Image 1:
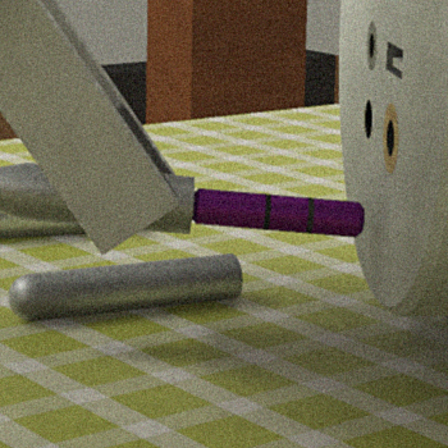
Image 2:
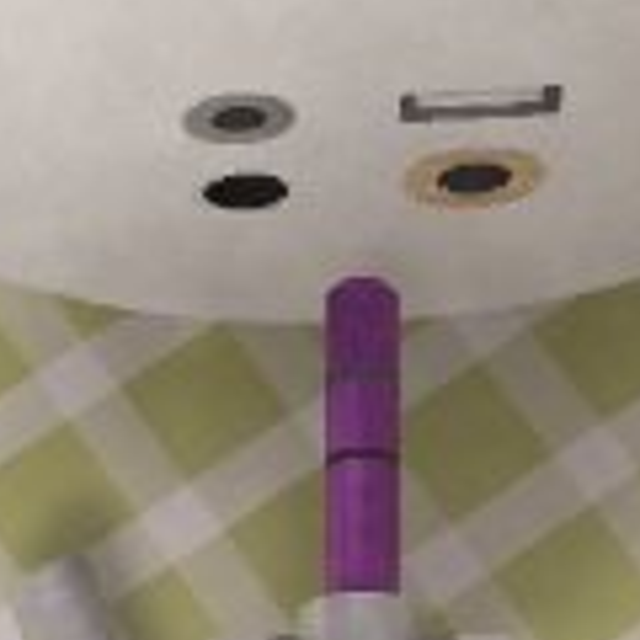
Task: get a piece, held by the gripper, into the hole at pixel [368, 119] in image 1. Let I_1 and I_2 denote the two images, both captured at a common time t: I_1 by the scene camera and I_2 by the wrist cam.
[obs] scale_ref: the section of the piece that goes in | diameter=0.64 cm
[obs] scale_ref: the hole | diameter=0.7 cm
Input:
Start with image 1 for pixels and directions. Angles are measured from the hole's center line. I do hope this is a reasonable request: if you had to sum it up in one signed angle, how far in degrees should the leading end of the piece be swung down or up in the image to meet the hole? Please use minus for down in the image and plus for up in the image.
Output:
+5°
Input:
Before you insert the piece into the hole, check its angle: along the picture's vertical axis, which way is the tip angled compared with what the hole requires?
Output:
Down
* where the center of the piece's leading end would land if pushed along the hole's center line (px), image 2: [360, 264]
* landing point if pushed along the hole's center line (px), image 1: [375, 220]
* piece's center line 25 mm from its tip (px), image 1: [220, 208]
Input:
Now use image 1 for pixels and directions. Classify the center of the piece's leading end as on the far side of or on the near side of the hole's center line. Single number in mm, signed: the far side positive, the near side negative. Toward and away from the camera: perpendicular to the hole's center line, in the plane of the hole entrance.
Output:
-5.9
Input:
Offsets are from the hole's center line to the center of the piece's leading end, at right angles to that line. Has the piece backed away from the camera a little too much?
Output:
No
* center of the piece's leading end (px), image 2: [362, 287]
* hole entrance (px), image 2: [246, 191]
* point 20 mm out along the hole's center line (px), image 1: [257, 119]
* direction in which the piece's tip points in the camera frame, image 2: [0.00, -0.94, 0.33]
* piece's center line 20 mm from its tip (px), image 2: [362, 500]
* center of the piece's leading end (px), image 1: [362, 220]
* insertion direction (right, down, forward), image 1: [0.99, -0.01, 0.12]
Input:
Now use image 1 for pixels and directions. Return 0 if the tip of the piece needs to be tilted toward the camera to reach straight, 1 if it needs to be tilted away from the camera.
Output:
1
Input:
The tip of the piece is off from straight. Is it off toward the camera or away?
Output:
toward
